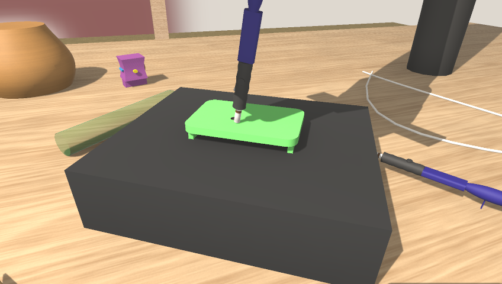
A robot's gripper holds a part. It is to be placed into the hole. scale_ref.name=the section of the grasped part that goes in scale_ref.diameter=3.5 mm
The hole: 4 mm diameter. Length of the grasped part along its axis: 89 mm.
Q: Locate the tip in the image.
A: (236, 121)
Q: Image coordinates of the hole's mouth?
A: (234, 118)
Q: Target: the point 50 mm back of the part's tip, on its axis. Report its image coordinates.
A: (250, 34)
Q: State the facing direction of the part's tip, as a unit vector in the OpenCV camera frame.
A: [-0.15, 0.78, 0.60]
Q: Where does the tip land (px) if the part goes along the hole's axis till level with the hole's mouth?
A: (236, 122)
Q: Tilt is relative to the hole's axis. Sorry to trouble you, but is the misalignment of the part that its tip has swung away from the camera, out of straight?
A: Yes
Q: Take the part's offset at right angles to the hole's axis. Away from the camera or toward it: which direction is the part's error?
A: Toward the camera.
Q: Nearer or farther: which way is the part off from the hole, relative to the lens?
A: Nearer
